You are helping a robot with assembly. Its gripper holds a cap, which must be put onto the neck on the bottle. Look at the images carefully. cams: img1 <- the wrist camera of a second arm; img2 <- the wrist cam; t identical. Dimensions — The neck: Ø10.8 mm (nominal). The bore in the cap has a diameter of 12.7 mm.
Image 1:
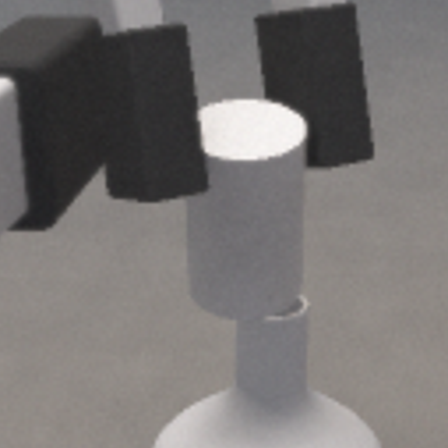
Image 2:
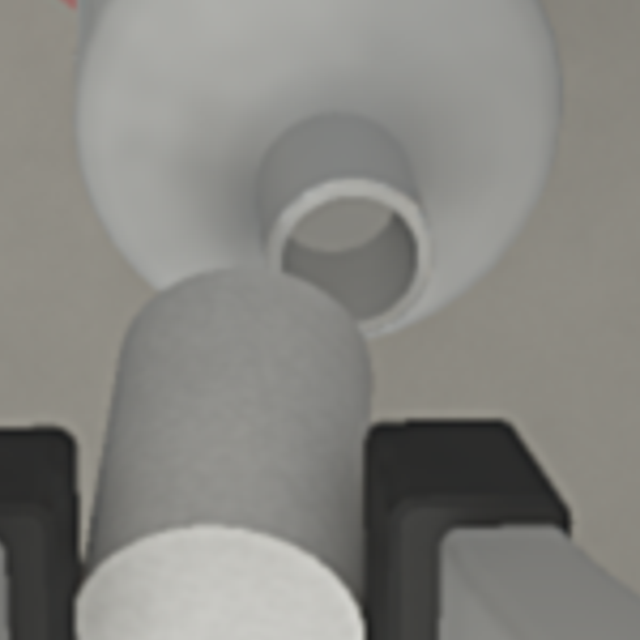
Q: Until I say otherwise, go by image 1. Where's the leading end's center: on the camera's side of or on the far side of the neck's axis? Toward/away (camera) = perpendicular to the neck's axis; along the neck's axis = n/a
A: Camera's side
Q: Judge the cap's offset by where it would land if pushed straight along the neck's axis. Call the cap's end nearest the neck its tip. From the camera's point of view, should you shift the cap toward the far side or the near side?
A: The far side
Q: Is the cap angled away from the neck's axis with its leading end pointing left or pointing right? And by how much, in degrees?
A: Right, 1 deg
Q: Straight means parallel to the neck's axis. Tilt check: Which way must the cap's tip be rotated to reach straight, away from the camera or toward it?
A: The tip must be rotated 11° toward the camera.
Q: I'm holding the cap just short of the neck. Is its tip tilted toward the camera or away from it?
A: Away from the camera.
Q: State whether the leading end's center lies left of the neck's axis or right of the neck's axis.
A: Left
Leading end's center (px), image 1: [245, 286]
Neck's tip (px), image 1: [272, 303]
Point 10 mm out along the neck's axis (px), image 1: [275, 240]
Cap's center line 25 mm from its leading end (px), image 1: [245, 130]
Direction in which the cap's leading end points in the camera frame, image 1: [-0.06, 0.88, 0.47]
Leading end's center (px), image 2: [245, 372]
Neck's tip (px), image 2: [349, 260]
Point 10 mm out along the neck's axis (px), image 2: [364, 326]
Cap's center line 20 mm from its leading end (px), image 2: [223, 578]
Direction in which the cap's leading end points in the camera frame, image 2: [0.08, -0.65, 0.76]
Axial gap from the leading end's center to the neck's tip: 6.1 mm
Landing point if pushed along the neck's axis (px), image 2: [240, 331]
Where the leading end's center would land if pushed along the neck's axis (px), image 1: [244, 326]
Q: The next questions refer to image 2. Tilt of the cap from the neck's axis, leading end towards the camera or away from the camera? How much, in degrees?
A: Towards, 8 deg
